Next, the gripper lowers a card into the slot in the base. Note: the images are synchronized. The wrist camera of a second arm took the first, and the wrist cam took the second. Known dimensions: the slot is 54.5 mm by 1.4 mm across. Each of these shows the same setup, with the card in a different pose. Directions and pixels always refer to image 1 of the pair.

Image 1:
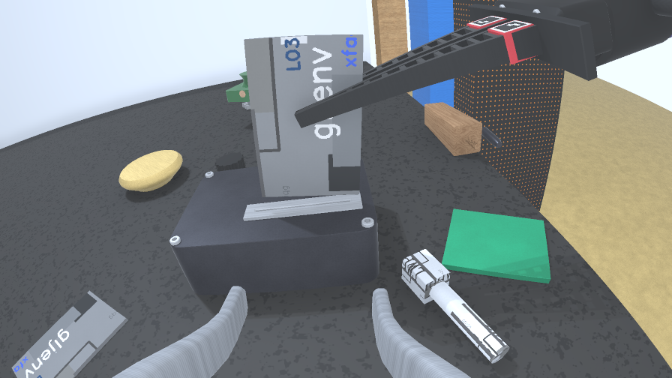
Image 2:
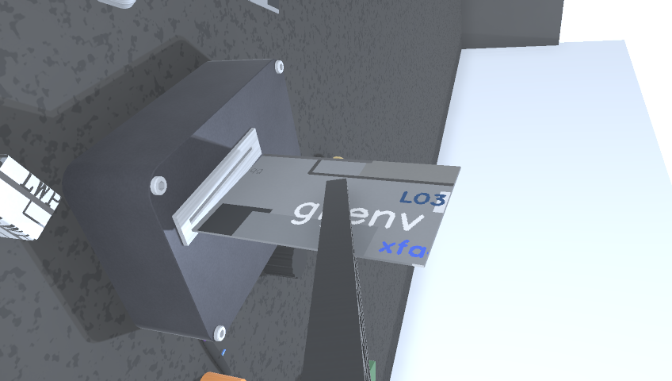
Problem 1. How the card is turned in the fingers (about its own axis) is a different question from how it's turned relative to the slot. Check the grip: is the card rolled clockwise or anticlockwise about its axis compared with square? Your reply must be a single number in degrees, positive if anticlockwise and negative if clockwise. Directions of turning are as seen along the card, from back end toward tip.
0

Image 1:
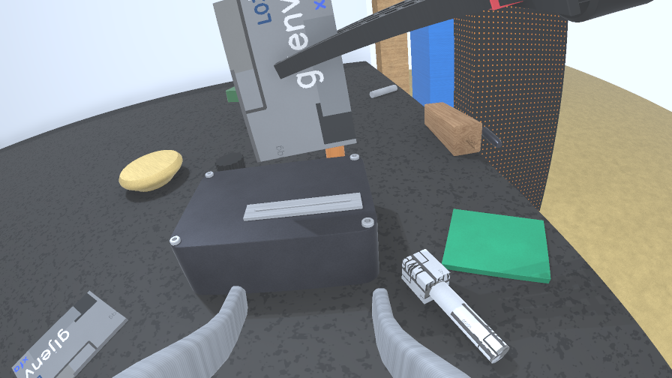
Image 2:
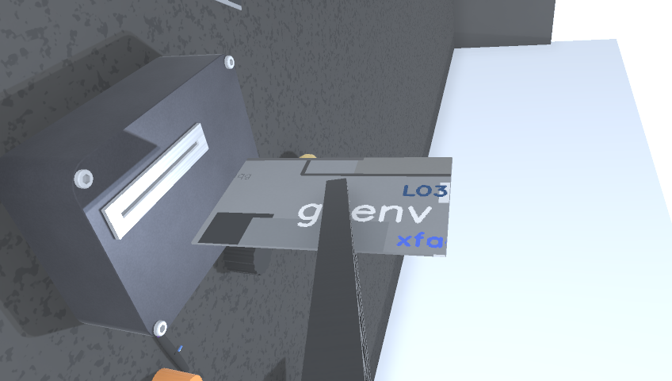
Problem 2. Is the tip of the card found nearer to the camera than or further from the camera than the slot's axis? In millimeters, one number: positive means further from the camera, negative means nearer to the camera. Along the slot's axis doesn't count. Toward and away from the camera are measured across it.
3.0
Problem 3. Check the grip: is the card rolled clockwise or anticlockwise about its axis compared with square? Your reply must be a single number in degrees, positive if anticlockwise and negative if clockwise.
1

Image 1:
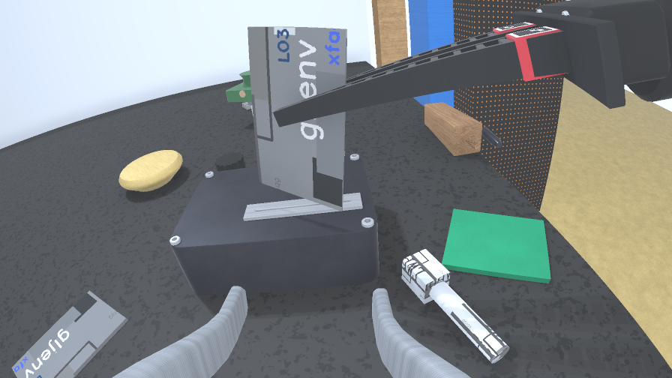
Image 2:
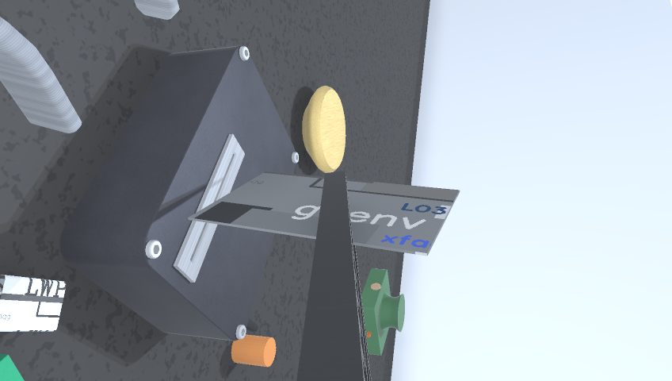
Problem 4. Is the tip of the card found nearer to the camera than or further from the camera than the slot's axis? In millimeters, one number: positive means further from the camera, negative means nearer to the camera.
-7.2
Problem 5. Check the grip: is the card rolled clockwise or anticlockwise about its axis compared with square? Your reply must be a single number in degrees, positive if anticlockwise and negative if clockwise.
-15

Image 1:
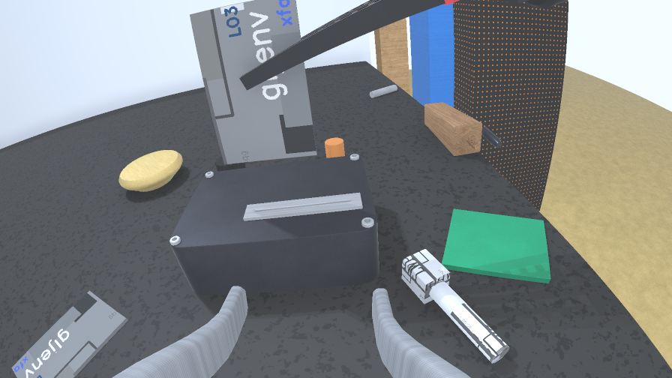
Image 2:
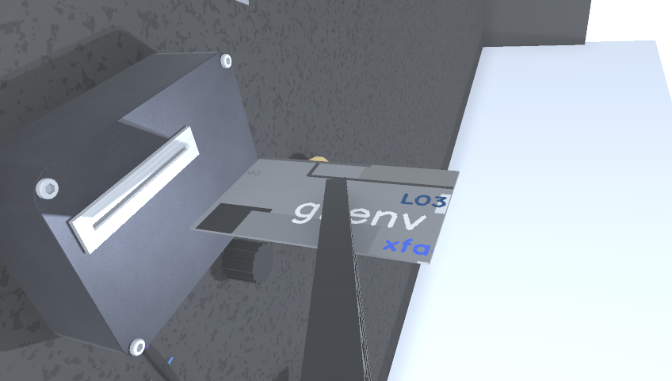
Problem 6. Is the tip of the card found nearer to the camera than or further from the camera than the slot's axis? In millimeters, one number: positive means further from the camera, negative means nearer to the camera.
13.1
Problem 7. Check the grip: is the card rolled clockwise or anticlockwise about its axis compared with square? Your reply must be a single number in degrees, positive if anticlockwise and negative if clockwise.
-3
